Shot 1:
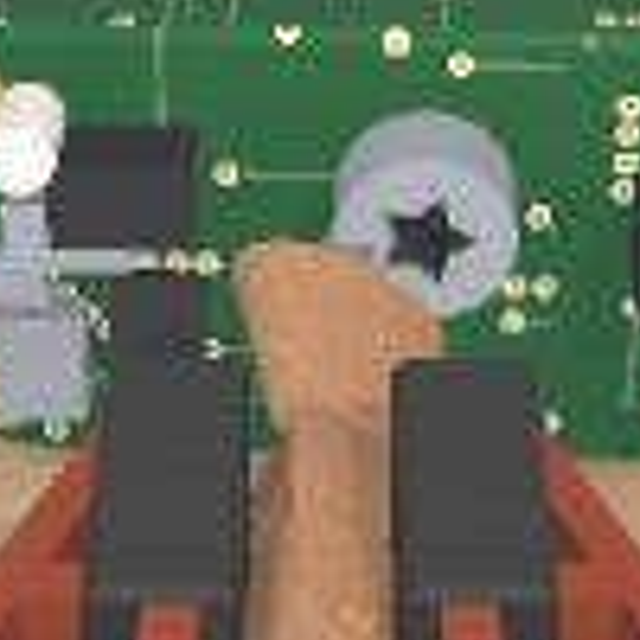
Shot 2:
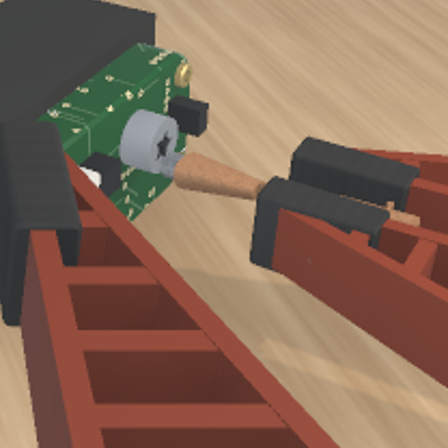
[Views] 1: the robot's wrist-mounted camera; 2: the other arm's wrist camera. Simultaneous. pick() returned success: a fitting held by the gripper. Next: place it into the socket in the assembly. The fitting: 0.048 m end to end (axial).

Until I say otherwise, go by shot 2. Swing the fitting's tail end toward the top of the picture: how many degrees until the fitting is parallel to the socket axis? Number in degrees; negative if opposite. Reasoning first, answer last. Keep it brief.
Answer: Tip at [164, 163]
10 mm back along its center line: [210, 176]
If it were straight, that would be at [210, 178]
The difference has a component of 1.5 px toward the top of the picture
At about 5.14 px/mm, that's 1.5 / 5.14 = 0.3 mm
Its tail end leans asin(0.3 / 10) = 2° that way, so its tip points toward the bottom of the picture
So: -2
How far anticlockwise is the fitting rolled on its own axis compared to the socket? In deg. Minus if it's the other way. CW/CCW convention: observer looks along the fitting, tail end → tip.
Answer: -29
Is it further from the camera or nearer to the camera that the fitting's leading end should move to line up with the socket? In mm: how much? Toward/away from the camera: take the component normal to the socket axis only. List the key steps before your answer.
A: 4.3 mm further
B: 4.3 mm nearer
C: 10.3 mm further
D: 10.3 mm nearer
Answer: Shot 2: tip at [164, 163], socket at [163, 146]
Shot 1: tip at [341, 266], socket at [425, 241]
Let g be the gap along the axis, d the offset away from shot 2's camera, and s the offset downward in shot 2
s ≈ 3.3 mm
In shot 2 it looks 1.2 mm out along the axis: 0.92 g + 0.39 d = 1.2
In shot 1 it looks -5.4 mm across the axis (right is positive): 0.8 d - 0.59 s = -5.4
Solving: g = 3.1 mm, d = -4.3 mm
So: A
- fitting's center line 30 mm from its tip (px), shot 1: [325, 532]
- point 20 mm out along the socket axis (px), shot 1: [424, 413]
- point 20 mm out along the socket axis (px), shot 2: [257, 175]
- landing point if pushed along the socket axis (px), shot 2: [150, 159]
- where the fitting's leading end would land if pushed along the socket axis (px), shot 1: [343, 242]
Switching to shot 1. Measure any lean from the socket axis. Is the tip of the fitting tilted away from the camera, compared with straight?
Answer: Yes
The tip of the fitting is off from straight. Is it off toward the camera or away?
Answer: away
